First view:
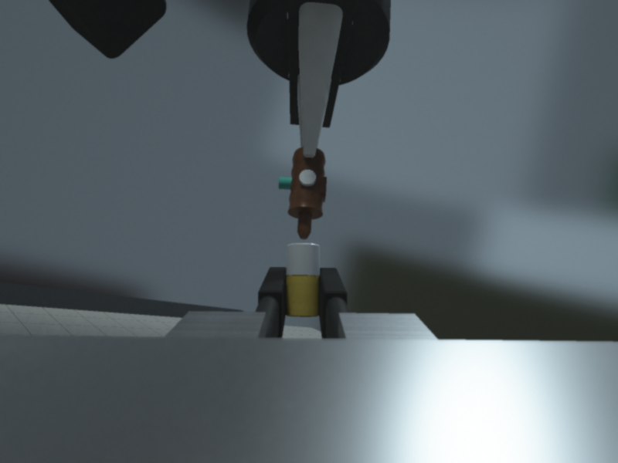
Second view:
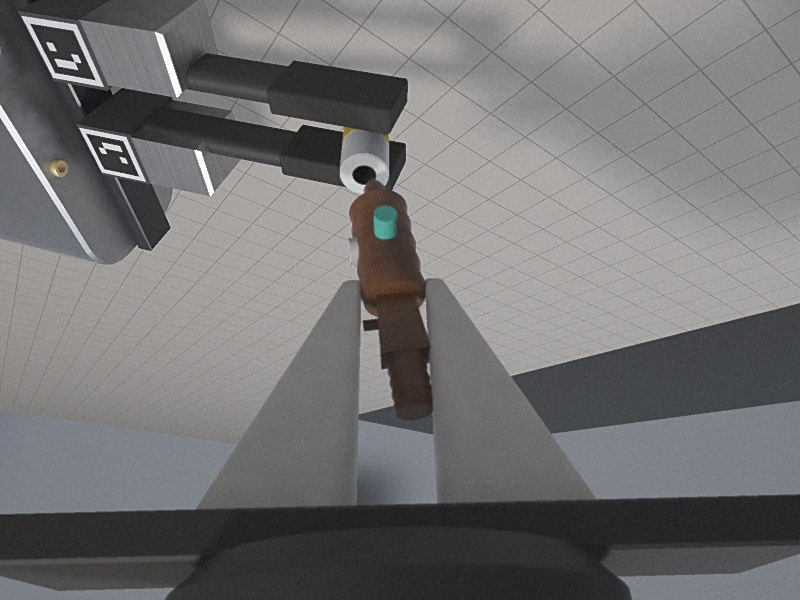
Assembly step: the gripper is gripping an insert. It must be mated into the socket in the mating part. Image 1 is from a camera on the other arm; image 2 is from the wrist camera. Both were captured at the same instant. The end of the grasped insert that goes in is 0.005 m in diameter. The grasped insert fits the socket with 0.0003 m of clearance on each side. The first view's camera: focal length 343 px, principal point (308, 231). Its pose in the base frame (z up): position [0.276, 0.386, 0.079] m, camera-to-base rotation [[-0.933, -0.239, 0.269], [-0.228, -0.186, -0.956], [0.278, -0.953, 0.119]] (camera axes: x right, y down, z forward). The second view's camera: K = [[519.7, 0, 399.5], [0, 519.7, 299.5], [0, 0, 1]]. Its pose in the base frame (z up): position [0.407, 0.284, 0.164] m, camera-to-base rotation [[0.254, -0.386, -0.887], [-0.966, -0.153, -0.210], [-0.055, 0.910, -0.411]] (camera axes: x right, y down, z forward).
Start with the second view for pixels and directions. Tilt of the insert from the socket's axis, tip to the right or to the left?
Left
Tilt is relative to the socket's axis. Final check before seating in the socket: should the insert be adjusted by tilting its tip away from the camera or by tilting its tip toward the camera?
It should be adjusted by tilting its tip 2° away from the camera.
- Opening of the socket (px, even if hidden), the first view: (303, 245)
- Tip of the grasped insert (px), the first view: (303, 238)
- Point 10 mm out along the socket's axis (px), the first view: (303, 217)
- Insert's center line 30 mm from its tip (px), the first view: (308, 164)
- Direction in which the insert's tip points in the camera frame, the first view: [-0.06, 0.94, -0.32]
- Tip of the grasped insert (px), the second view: (373, 183)
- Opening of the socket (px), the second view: (364, 175)
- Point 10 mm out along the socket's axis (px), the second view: (363, 203)
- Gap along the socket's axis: 2.9 mm
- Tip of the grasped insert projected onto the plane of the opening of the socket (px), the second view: (373, 175)
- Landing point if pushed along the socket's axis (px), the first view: (303, 246)
